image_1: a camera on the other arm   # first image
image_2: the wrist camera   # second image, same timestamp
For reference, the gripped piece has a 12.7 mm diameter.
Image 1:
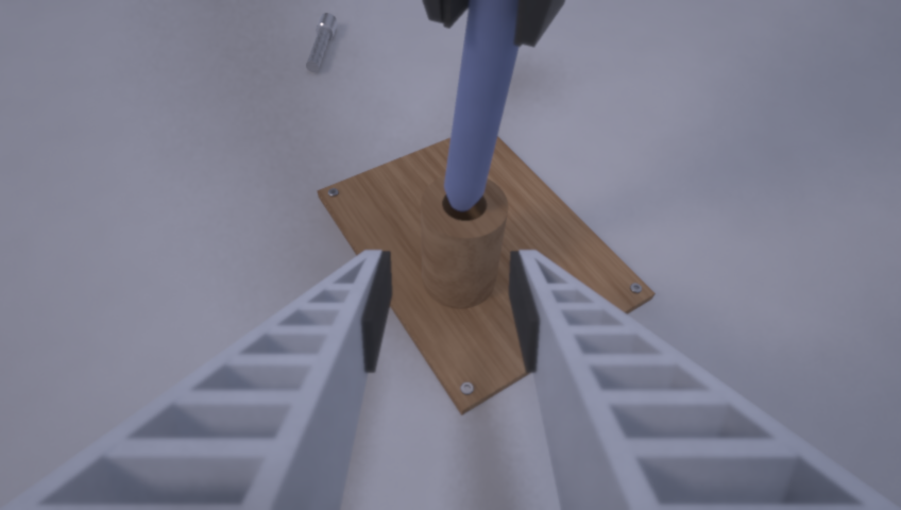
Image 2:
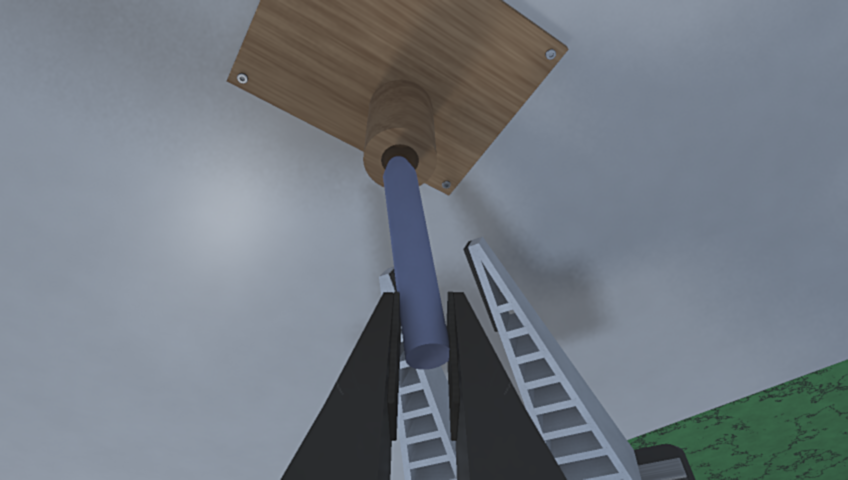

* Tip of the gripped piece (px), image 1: [461, 201]
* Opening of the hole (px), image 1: [464, 203]
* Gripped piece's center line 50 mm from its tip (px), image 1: [484, 80]
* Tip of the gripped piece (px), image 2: [398, 164]
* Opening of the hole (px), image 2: [400, 160]
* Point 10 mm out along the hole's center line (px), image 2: [399, 175]
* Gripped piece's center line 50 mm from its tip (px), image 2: [412, 257]
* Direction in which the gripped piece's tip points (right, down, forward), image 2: [-0.13, -0.70, 0.70]
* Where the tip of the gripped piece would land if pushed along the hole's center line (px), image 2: [398, 162]
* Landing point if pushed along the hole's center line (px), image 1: [461, 204]
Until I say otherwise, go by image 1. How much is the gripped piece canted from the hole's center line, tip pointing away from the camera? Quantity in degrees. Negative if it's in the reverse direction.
6
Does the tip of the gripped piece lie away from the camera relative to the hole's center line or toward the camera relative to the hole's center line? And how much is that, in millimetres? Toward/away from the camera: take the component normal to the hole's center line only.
Toward, 0.3 mm
